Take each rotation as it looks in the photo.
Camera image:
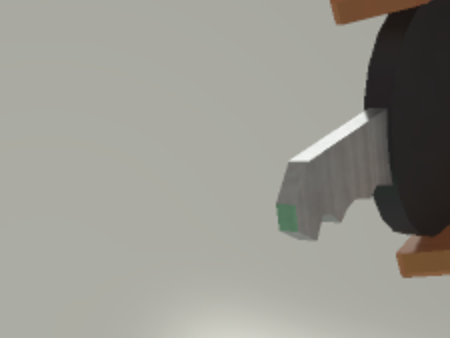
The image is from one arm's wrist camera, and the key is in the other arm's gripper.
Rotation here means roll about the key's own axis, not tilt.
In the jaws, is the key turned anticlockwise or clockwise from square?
clockwise
